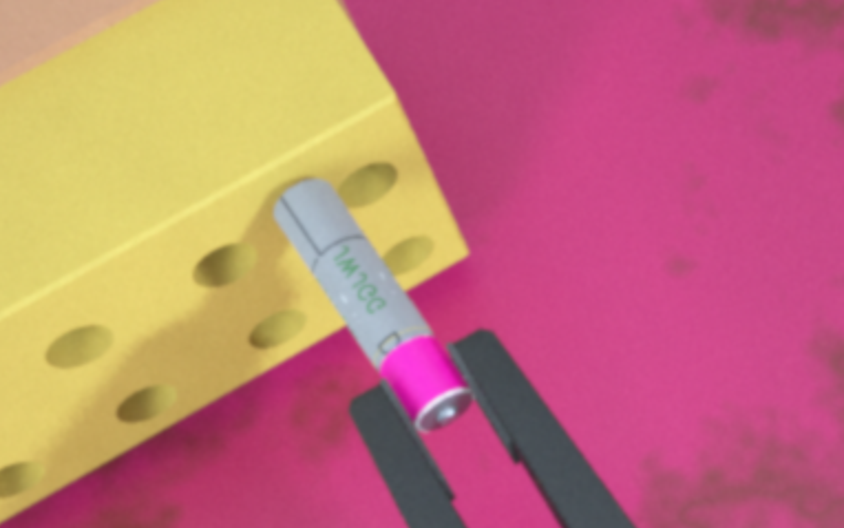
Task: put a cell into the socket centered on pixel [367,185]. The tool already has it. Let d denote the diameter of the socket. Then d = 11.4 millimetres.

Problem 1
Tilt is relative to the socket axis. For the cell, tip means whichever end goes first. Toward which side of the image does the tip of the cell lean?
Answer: Left
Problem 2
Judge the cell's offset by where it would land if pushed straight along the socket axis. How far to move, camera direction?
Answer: 8.6 mm away from the camera.
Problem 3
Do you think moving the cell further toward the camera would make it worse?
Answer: Yes
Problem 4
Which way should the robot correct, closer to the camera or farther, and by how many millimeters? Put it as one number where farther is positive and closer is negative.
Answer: +8.6 mm
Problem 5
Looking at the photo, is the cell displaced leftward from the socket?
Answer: Yes
